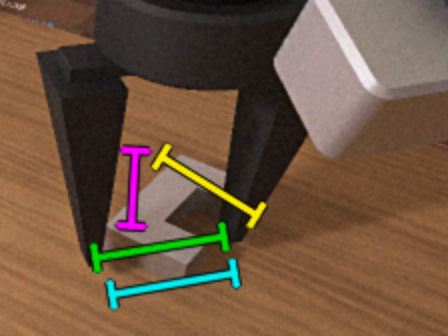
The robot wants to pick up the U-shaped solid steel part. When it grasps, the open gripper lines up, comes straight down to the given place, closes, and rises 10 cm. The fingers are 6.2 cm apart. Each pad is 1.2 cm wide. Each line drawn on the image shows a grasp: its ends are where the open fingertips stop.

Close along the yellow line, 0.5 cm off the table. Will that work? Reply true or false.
true
